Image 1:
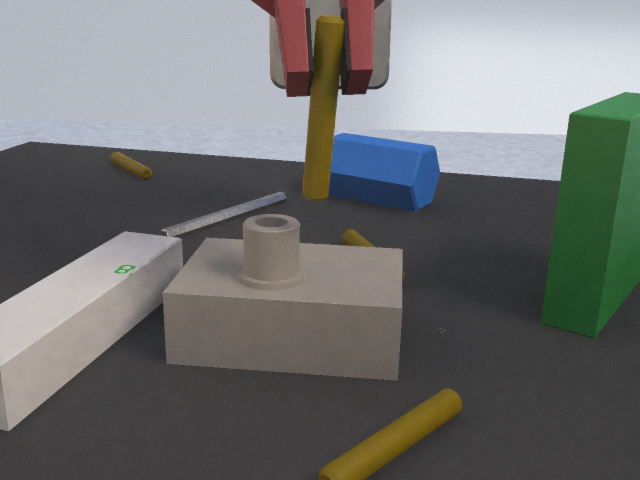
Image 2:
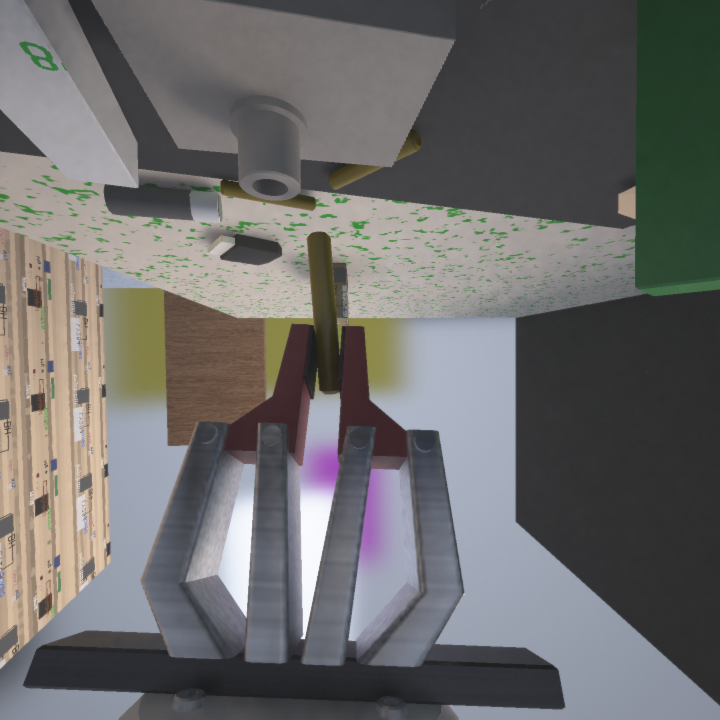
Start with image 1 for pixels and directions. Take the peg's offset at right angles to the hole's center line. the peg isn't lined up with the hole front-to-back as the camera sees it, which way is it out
forward, toward the camera
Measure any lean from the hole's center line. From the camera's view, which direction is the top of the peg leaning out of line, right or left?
Right
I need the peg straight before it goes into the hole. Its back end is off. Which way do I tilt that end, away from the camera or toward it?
Away from the camera.
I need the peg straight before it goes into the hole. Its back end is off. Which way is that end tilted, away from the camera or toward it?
Toward the camera.
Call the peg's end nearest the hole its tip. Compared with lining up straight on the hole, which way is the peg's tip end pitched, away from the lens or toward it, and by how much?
Away from the lens, 4°
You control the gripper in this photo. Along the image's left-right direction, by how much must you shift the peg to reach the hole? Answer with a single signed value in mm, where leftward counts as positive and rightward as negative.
+11.9 mm
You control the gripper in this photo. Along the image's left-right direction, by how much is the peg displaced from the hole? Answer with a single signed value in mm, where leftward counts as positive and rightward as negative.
-11.9 mm
